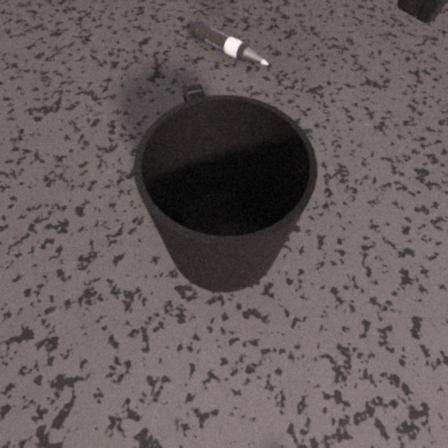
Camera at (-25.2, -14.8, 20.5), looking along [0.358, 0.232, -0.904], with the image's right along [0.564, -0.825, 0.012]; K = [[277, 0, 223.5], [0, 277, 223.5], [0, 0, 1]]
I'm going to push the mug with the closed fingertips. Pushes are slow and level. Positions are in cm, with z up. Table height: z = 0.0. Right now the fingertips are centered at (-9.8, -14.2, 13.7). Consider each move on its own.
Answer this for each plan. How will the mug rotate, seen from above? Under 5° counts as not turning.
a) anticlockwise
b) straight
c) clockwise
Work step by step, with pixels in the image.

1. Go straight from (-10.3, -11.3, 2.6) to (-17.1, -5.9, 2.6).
Center of mass: (221, 206)
Path: (288, 158) to (184, 184)
Looking along the push, its line passes 3.4 cm right of the center of mass.
Pushing on the right turns it counterclockwise.
Answer: a

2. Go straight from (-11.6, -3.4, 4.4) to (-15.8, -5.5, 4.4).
Center of mass: (221, 206)
Path: (198, 109) to (188, 156)
Looking along the push, its line passes 2.9 cm right of the center of mass.
Pushing on the right turns it counterclockwise.
Answer: a
